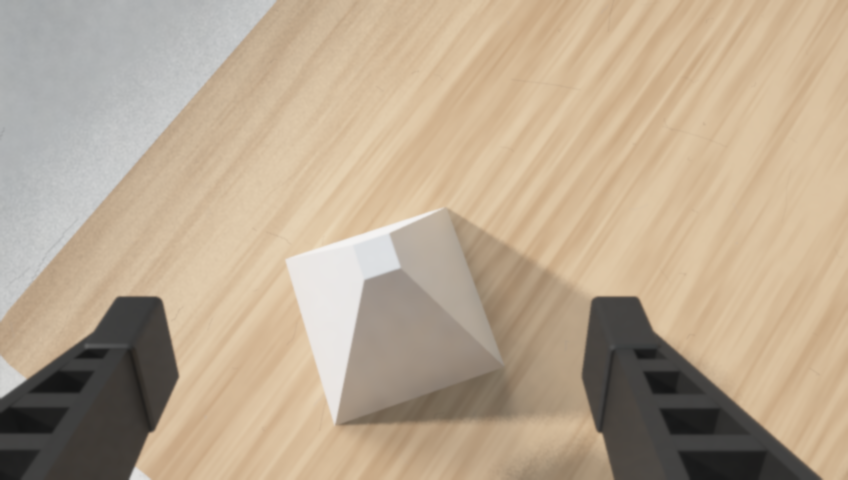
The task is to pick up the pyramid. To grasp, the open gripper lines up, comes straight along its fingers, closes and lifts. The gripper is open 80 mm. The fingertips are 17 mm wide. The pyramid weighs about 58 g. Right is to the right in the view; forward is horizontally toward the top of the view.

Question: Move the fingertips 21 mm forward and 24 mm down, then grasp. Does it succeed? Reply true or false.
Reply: true
